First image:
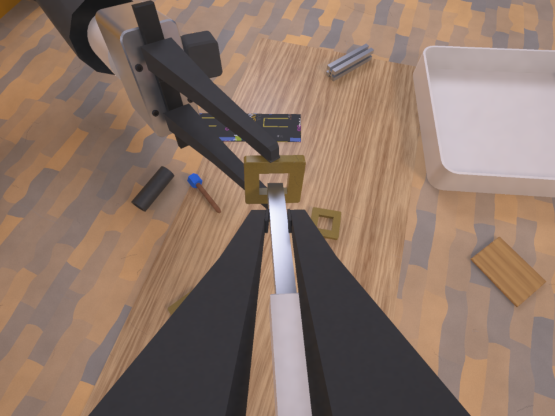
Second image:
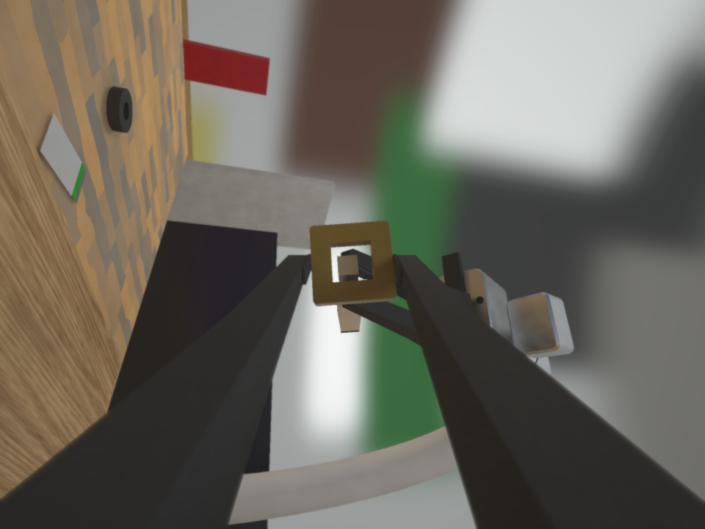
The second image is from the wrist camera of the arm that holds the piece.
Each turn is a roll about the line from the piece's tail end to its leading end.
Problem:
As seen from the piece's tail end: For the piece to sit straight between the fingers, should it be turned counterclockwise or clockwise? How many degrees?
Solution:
Clockwise, 4°

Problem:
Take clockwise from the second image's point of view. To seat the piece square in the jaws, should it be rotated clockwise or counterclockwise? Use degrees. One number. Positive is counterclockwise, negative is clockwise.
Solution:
-4

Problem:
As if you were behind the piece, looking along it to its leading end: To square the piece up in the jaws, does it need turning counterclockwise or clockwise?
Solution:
Clockwise

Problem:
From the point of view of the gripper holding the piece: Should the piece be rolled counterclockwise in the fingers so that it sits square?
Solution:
No
